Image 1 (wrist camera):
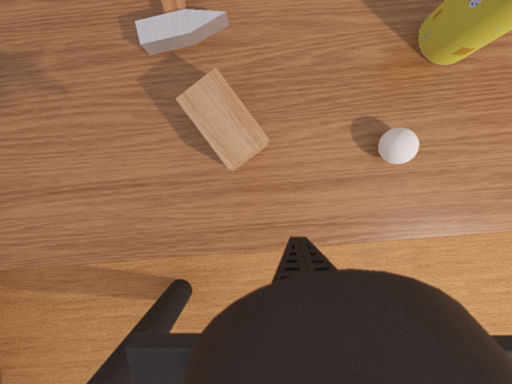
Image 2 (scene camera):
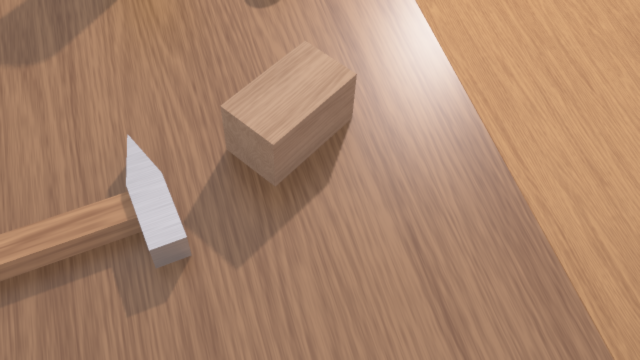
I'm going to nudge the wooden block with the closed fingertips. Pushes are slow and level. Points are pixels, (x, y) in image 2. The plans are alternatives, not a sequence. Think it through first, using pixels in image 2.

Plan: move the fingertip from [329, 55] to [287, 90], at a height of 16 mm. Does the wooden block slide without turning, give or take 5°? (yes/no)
Center of mass: [290, 112]
Looking along the push, its line passes 24 mm right of the center of mass.
Pushing on the right turns it counterclockwise.
Answer: no

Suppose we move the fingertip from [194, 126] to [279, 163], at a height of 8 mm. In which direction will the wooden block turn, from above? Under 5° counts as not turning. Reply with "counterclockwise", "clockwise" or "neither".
Center of mass: [290, 112]
Looking along the push, its line passes 36 mm right of the center of mass.
Pushing on the right turns it counterclockwise.
Answer: counterclockwise
